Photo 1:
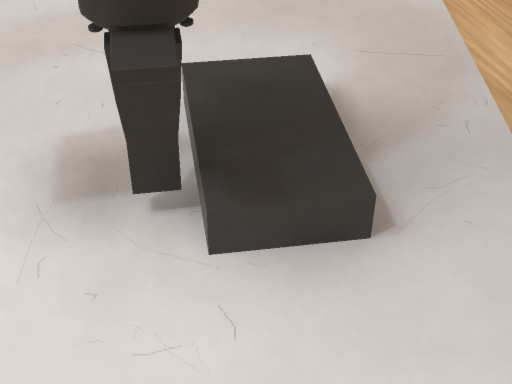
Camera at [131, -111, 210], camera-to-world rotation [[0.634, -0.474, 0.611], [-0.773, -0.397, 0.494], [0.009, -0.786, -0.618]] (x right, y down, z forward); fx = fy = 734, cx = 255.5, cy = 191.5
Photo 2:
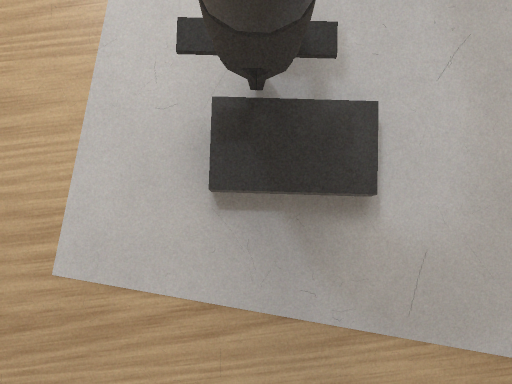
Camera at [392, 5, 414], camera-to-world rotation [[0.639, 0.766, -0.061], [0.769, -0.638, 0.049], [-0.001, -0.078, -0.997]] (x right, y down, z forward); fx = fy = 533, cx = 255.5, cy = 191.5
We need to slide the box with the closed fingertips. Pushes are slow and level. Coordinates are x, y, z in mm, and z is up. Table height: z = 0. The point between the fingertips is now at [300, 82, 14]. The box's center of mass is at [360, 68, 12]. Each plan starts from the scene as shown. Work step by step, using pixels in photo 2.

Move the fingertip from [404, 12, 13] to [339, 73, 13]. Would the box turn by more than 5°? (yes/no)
Center of mass: [293, 147]
Path: [274, 240] to [280, 122]
Looking along the push, its line passes 11 mm left of the center of mass.
Pushing on the left turns it clockwise.
Answer: yes

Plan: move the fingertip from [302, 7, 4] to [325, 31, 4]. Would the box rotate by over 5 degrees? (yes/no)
Center of mass: [293, 147]
Path: [184, 142] to [226, 145]
The line of the push goes through the center of mass.
That leaves almost no lever to turn it.
Answer: no

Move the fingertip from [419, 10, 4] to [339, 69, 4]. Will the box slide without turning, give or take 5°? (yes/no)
Center of mass: [293, 147]
Path: [284, 256] to [275, 128]
Looking along the push, its line passes 12 mm left of the center of mass.
Pushing on the left turns it clockwise.
Answer: no

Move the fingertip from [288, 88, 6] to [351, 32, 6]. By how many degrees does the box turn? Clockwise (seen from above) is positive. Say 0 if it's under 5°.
Center of mass: [293, 147]
Path: [252, 62] to [248, 170]
Looking along the push, its line passes 33 mm right of the center of mass.
Pushing on the right turns it counterclockwise.
Answer: -41

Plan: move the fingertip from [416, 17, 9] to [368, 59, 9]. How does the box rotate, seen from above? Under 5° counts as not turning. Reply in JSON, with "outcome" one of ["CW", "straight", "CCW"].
Center of mass: [293, 147]
Path: [288, 248] to [290, 164]
Looking along the push, its line passes 2 mm left of the center of mass.
That leaves almost no lever to turn it.
Answer: {"outcome": "straight"}

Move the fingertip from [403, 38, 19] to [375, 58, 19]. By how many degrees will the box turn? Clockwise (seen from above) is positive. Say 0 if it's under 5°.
Center of mass: [293, 147]
Path: [300, 217] to [296, 170]
Looking along the push, its line passes 1 mm right of the center of mass.
That leaves almost no lever to turn it.
Answer: 0
